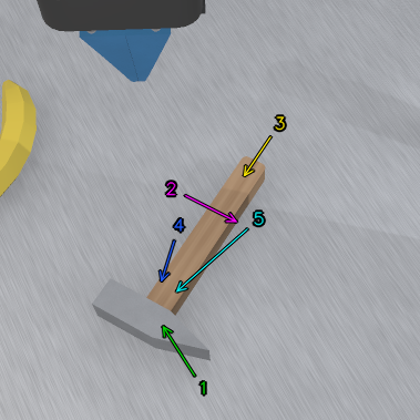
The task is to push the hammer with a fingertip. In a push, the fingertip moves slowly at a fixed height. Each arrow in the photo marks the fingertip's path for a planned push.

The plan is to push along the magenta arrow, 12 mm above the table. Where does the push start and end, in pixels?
From (185, 195) to (236, 221)

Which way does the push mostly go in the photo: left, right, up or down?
right

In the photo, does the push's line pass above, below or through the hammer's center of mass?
Above it

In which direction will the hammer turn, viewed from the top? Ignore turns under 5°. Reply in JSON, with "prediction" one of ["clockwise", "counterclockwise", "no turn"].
{"prediction": "clockwise"}
